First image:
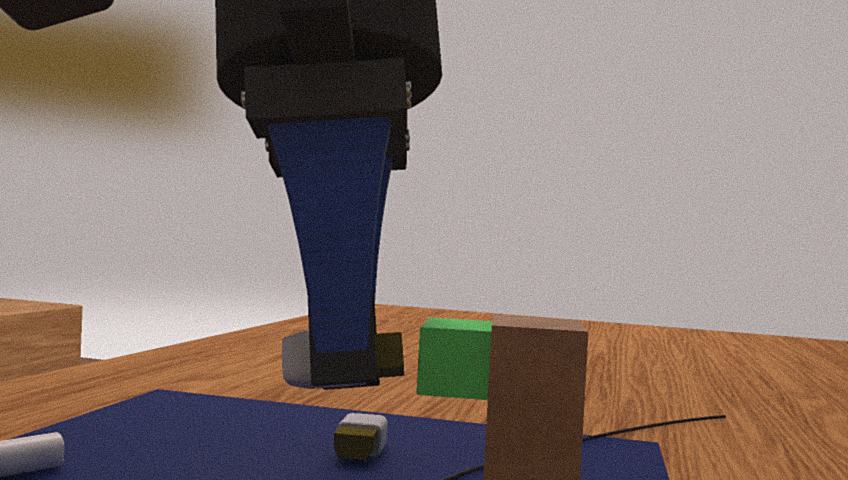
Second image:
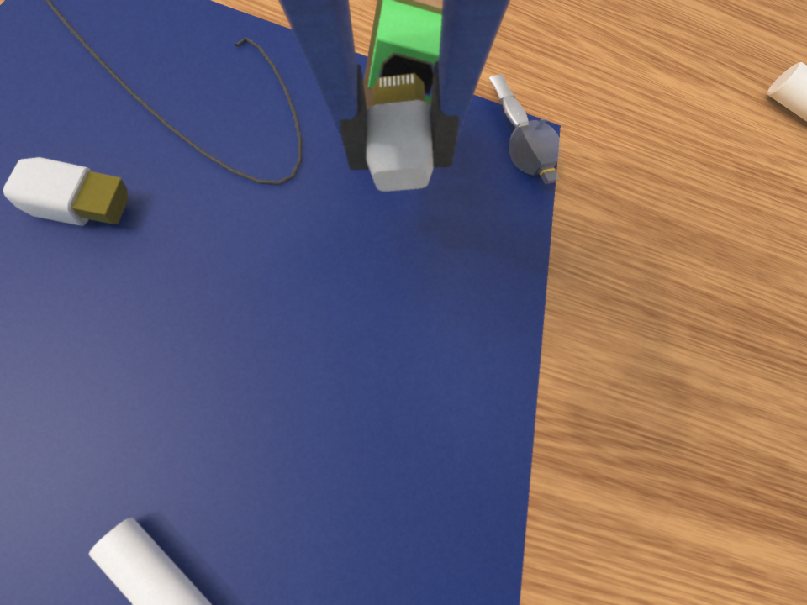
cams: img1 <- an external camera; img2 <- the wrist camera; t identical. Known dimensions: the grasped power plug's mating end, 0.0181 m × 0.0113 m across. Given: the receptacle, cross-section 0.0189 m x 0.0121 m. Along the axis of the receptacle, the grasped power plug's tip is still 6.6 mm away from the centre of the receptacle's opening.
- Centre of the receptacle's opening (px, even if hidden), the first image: (422, 353)
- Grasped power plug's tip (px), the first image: (403, 353)
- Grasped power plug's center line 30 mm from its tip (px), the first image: (307, 360)
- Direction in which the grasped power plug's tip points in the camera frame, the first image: [1.00, -0.07, 0.04]
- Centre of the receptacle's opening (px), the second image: (408, 74)
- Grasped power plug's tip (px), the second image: (398, 87)
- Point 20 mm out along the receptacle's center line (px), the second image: (403, 116)
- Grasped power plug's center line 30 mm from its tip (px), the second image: (400, 162)
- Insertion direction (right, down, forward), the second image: [0.10, -0.92, 0.38]
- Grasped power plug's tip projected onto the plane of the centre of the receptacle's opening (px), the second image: (400, 74)
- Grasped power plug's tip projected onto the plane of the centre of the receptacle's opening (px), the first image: (423, 355)
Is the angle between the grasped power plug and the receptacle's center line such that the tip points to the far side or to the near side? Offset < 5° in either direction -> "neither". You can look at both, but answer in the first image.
Far side
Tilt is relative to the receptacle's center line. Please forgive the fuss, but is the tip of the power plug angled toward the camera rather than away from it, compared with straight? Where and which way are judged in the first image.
No
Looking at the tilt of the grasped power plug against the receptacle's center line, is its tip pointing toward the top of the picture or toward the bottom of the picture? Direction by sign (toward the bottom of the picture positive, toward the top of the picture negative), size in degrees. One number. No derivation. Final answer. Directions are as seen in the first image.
-8
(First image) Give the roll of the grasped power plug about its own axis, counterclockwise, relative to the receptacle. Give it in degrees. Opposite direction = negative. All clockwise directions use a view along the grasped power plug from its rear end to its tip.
19
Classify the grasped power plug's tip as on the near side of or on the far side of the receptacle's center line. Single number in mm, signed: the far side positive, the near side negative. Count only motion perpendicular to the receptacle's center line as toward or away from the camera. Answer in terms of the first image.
3.1
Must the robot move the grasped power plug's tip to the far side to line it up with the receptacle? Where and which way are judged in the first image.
No
